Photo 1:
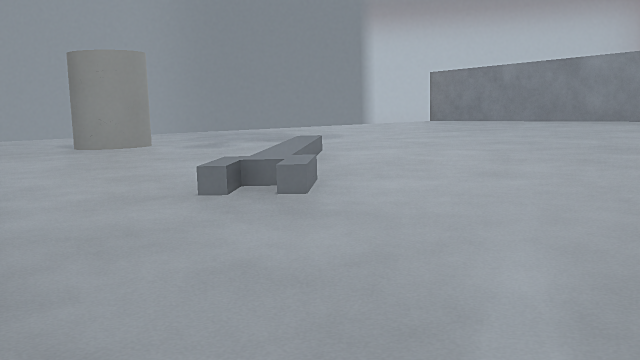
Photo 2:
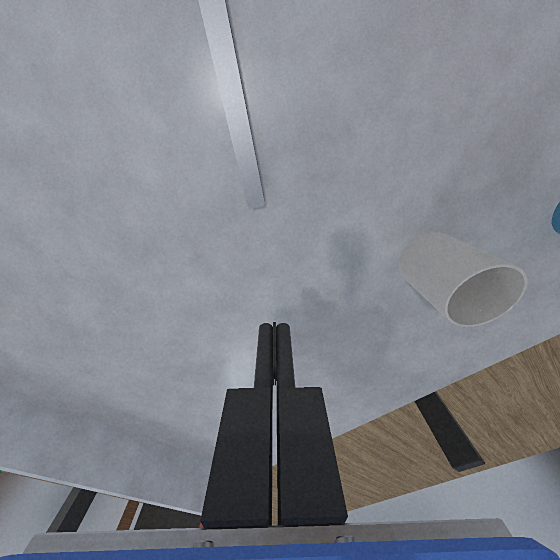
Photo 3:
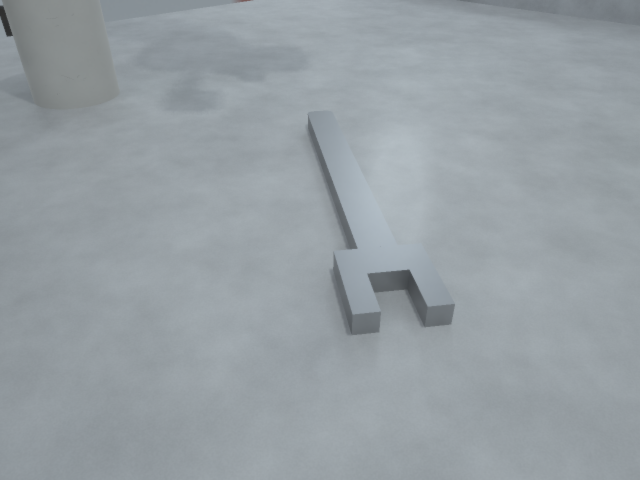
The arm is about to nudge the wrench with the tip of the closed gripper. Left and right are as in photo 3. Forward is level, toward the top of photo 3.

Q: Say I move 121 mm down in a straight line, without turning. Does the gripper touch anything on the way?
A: No.
